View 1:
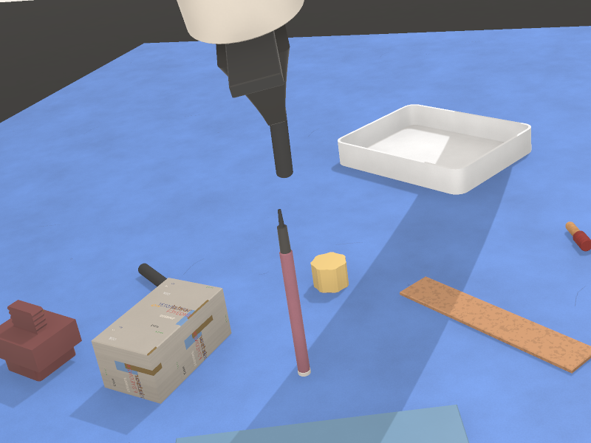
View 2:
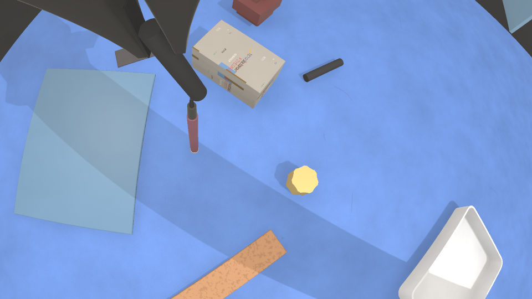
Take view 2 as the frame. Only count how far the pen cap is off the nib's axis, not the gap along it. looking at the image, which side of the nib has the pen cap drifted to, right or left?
right

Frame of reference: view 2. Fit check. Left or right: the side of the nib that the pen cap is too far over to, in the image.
Right

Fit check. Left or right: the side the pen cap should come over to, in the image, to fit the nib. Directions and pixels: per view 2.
Left

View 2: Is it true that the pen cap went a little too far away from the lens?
No

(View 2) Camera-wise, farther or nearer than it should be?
Nearer

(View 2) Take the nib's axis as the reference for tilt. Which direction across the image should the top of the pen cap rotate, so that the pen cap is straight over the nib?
Right
